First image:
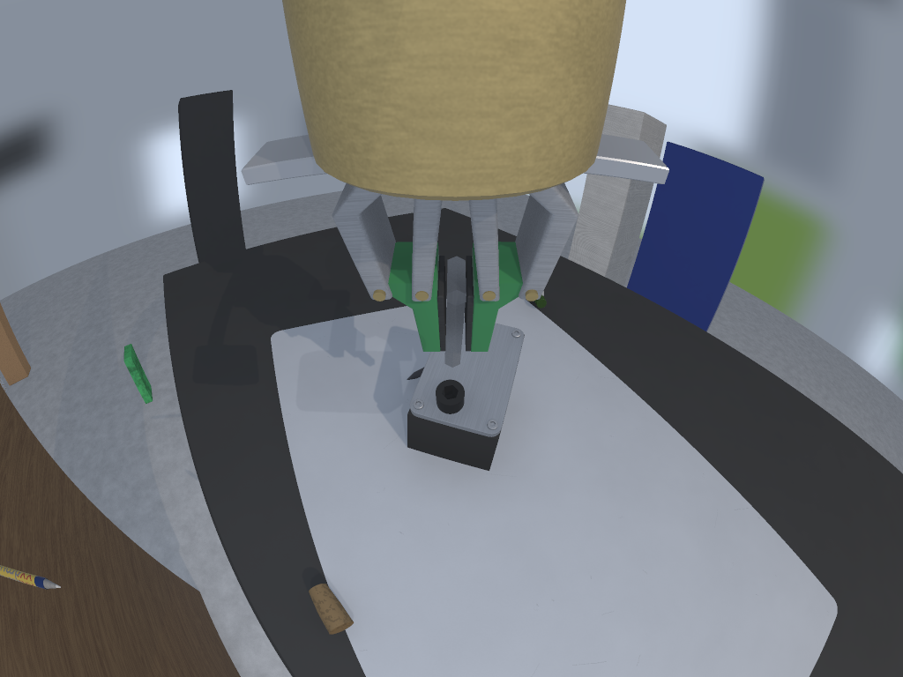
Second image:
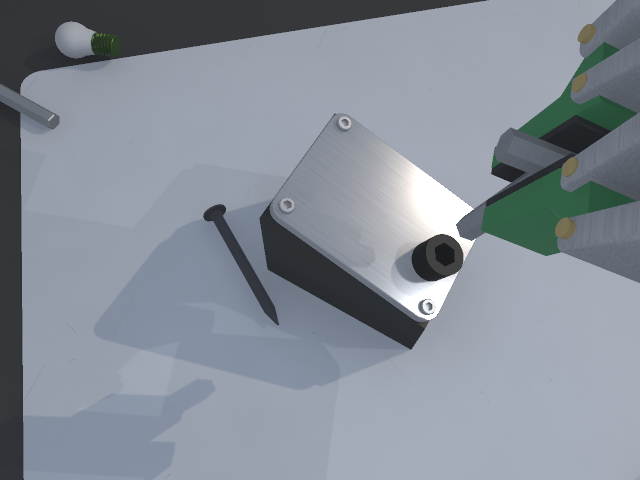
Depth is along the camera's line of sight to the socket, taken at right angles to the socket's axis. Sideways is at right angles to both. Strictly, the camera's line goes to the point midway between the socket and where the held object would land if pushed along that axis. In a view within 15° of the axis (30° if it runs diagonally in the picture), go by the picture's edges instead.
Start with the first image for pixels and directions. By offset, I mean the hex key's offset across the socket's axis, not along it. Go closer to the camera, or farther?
Closer.
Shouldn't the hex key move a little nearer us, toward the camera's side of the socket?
Yes
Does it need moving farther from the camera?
No.
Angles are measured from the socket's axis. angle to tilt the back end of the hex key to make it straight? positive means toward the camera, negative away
+3°
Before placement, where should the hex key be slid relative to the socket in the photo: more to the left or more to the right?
It should be slid more to the left.
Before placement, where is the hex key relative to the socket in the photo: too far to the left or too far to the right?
It's too far to the right.
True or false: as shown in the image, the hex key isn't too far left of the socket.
True
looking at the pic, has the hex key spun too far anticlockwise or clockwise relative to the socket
anticlockwise
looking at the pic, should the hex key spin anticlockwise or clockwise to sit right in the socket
clockwise
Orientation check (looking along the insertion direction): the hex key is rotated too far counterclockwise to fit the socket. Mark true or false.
True
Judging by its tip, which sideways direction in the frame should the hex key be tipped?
Right
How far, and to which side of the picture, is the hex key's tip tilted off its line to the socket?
2° to the left
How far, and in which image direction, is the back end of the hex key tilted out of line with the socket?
2° to the right
